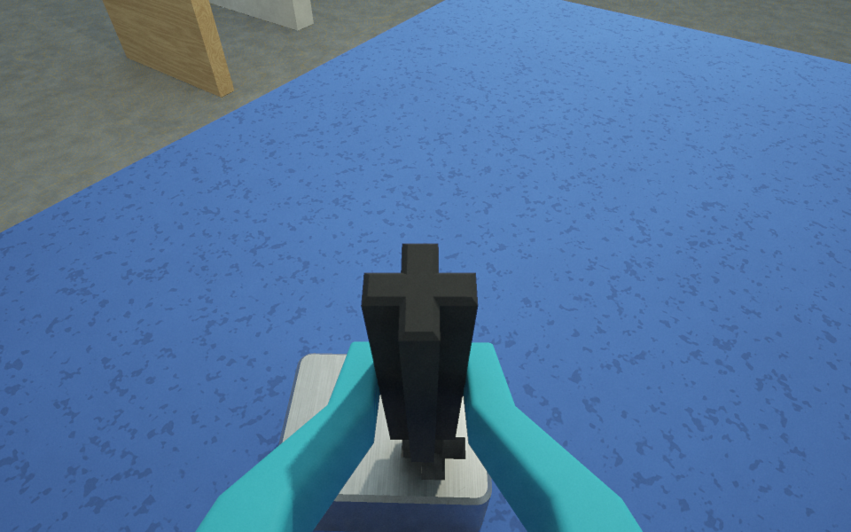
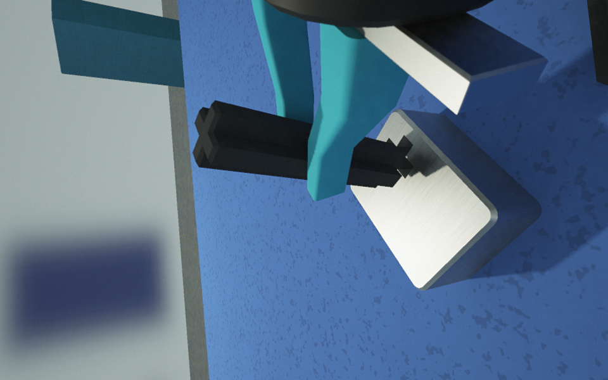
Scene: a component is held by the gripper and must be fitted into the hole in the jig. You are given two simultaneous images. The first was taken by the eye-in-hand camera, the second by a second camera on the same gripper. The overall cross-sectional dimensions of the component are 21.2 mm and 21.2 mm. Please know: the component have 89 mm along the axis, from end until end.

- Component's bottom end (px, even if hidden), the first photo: (422, 429)
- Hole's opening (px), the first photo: (433, 447)
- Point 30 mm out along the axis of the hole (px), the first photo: (435, 403)
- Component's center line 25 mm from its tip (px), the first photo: (422, 403)
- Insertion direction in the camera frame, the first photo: [-0.01, 0.69, 0.72]
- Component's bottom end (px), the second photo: (386, 166)
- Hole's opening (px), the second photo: (396, 157)
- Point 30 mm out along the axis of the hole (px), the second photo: (347, 156)
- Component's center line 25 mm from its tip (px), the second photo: (348, 159)
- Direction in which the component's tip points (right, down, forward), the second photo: [0.79, 0.08, 0.61]
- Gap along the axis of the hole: 7.8 mm
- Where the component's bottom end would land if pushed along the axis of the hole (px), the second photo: (398, 166)
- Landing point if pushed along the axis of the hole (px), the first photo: (422, 439)
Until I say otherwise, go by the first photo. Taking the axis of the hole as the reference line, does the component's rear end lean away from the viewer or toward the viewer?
Toward
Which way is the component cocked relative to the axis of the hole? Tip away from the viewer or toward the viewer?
Away
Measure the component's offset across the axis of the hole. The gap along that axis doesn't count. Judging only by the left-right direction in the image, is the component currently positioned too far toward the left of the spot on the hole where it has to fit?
Yes
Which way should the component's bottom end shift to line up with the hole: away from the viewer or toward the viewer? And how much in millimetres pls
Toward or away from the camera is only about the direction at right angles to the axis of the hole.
2.4 mm toward
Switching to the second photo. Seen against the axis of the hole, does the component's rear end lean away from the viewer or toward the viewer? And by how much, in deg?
6.4 degrees toward
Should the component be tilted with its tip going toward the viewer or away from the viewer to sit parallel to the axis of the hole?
Toward
